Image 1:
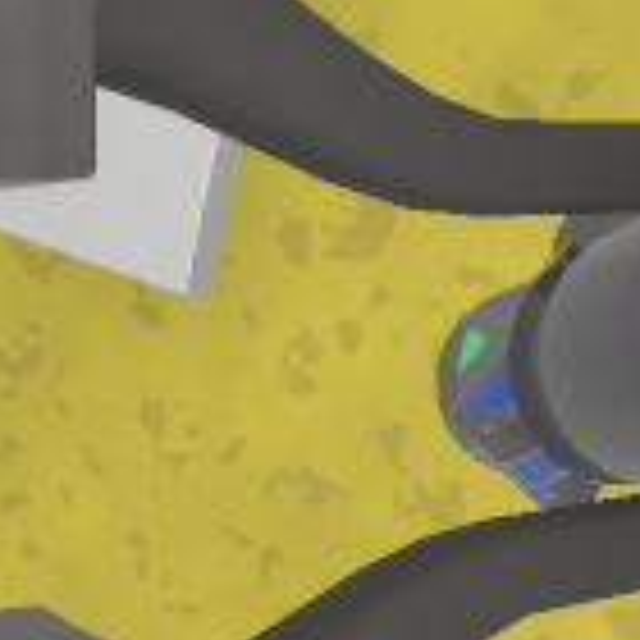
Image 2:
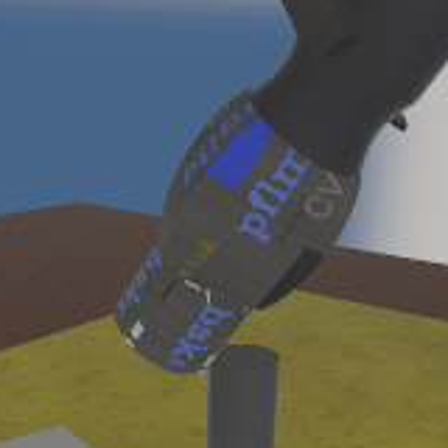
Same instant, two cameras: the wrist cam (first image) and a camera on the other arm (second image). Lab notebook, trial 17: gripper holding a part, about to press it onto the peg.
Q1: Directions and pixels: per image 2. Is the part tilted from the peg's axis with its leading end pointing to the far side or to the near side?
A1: Far side
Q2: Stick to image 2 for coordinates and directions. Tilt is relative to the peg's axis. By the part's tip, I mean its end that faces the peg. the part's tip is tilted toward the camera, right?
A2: no
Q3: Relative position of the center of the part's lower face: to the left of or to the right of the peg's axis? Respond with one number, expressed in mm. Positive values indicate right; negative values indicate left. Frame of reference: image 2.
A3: -13.8
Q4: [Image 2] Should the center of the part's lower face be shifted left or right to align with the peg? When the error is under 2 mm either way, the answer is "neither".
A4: Right
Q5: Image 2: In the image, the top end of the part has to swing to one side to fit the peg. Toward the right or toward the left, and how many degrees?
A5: Toward the left, 30°
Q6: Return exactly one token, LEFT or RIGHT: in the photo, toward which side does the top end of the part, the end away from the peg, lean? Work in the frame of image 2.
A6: RIGHT
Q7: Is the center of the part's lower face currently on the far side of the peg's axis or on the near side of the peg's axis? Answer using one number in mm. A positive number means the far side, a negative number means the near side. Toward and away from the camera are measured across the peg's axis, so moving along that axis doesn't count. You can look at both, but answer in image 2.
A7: -4.9
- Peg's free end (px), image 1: (608, 258)
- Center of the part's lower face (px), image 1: (523, 384)
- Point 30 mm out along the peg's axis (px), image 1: (492, 257)
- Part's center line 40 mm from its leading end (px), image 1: (621, 364)
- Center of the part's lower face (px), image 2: (163, 334)
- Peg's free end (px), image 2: (244, 355)
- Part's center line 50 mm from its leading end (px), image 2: (346, 76)
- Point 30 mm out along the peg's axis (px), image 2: (250, 180)
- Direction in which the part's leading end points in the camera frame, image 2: [-0.54, 0.65, 0.54]
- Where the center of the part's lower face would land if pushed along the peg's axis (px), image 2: (163, 363)
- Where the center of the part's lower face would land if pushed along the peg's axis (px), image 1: (541, 380)
